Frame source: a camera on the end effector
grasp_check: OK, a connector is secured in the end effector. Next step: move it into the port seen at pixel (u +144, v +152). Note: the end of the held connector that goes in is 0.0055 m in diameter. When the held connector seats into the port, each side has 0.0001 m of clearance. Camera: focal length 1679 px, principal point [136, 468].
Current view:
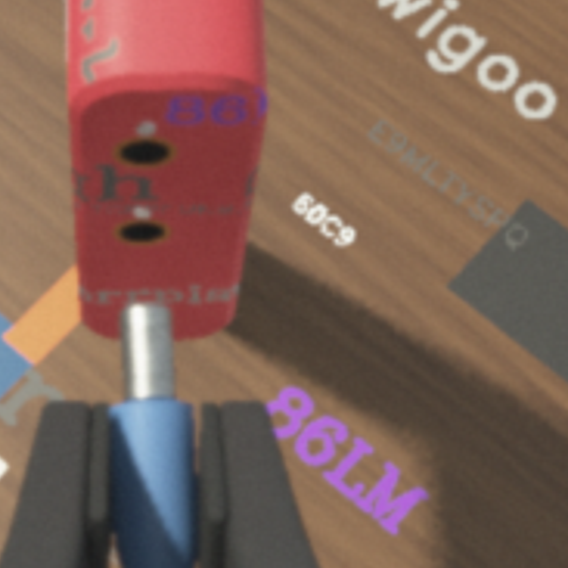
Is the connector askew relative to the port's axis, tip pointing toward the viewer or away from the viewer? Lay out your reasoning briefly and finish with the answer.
If it were straight, the connector would be seen about 66° from end-on
It's seen about 75° from end-on
Its back end leans 75 - 66 = 9° away from the viewer, so its tip points toward the viewer
So: toward

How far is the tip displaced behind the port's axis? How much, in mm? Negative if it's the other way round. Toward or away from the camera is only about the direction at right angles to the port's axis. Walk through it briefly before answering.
Tip at [144, 305], port at [144, 152]
Gap along the axis ≈ 23.2 mm
Pushed straight in, it lands at [140, 108]
Its miss has a component of 44.3 px toward the viewer
Scale that way ≈ 4.53 px/mm
Offset = 44.3 / 4.53 = 9.8 mm
So: -9.8

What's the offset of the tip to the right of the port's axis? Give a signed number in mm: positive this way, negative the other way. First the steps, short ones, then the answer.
Tip at [144, 305], port at [144, 152]
Gap along the axis ≈ 23.2 mm
Pushed straight in, it lands at [140, 108]
Its miss has a component of 3.0 px to the left
Scale that way ≈ 9.01 px/mm
Offset = 3.0 / 9.01 = 0.3 mm
So: -0.3

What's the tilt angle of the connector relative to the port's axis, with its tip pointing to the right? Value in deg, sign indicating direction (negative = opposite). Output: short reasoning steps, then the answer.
Tip at [144, 305]
20 mm back along its center line: [154, 495]
If it were straight, that would be at [148, 489]
The difference has a component of 6.6 px to the right
At about 9.89 px/mm, that's 6.6 / 9.89 = 0.7 mm
Its back end leans asin(0.7 / 20) = 2° that way, so its tip points to the left
So: -2

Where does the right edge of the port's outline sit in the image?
[170, 151]

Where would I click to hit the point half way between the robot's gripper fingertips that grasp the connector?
[154, 471]

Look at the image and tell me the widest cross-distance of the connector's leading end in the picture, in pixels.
37

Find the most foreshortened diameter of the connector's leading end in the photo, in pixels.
9

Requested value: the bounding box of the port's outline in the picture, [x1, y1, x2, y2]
[119, 139, 169, 164]

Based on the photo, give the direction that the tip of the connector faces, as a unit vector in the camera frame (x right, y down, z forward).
[-0.05, -0.99, 0.16]
